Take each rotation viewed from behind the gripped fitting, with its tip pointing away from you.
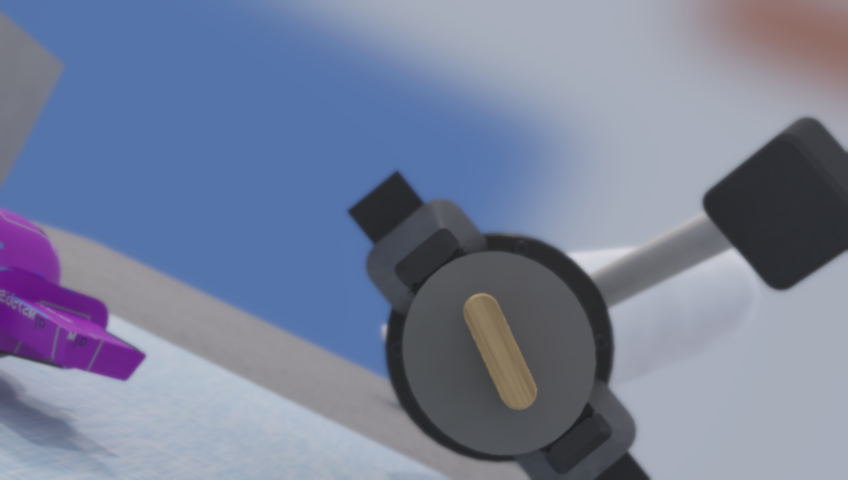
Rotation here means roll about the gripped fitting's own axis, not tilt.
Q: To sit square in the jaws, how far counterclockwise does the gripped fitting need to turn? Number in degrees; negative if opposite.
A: -15
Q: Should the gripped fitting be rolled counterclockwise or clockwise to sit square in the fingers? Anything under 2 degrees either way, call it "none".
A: clockwise
